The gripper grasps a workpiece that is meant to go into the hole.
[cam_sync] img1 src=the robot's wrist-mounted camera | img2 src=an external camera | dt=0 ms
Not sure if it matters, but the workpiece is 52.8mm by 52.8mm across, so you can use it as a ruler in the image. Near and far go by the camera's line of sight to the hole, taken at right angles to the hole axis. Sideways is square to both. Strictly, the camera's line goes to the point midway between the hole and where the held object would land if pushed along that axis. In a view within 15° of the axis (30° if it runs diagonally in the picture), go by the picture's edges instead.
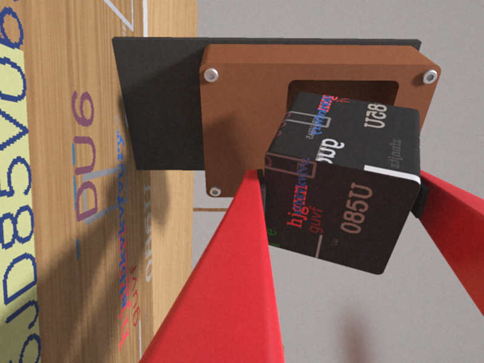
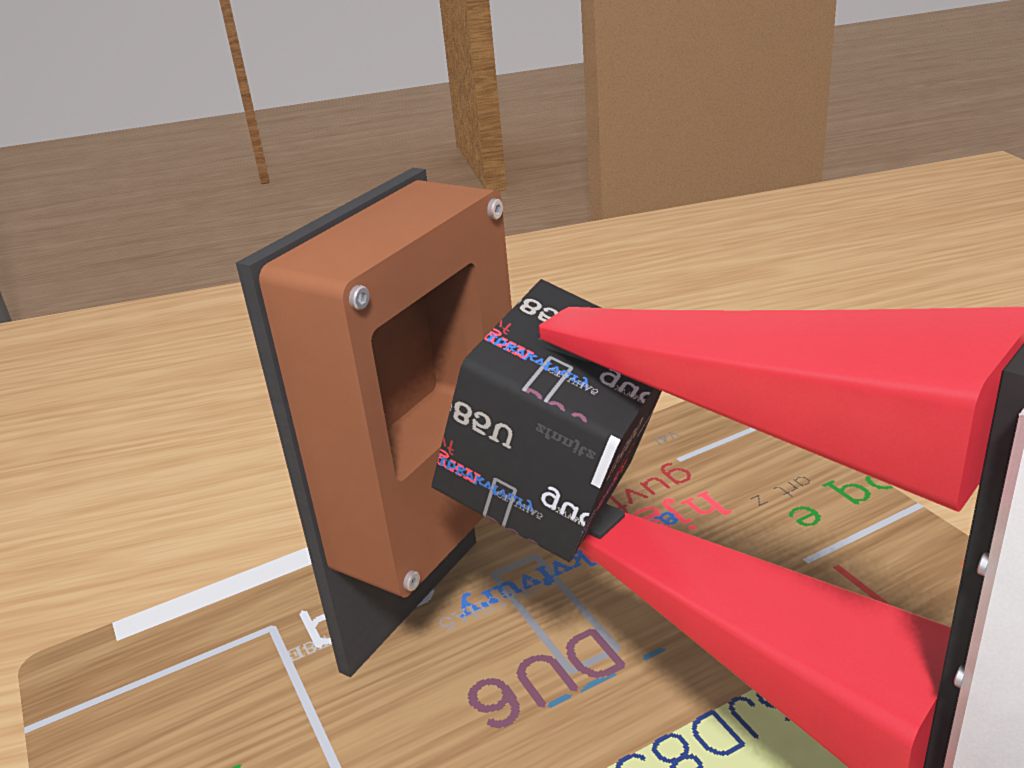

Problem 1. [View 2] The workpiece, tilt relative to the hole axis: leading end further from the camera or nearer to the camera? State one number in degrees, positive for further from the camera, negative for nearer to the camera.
-17
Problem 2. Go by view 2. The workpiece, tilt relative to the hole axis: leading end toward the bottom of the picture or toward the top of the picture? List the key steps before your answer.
Leading end at (487, 382)
30 mm back along its center line: (573, 426)
If it were straight, that would be at (573, 403)
The difference has a component of 22.3 px toward the bottom of the picture
At about 3.39 px/mm, that's 22.3 / 3.39 = 6.6 mm
Its tail end leans asin(6.6 / 30) = 13° that way, so its leading end points toward the top of the picture
Final answer: Up
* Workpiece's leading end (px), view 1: (344, 149)
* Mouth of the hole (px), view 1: (335, 130)
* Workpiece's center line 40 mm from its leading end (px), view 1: (331, 205)
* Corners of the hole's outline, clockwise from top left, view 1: (288, 79), (400, 80), (374, 172), (280, 172)
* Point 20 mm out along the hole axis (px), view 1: (344, 150)
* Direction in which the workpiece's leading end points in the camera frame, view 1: [0.35, -0.63, 0.70]
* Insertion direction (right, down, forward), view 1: [0.00, -0.59, 0.81]
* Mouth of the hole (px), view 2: (436, 370)
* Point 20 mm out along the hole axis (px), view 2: (489, 384)
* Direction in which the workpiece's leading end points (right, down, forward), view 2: [-0.87, -0.44, 0.21]
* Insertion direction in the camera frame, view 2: [-0.85, -0.21, 0.49]
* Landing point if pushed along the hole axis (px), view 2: (436, 369)
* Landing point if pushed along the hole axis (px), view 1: (336, 130)
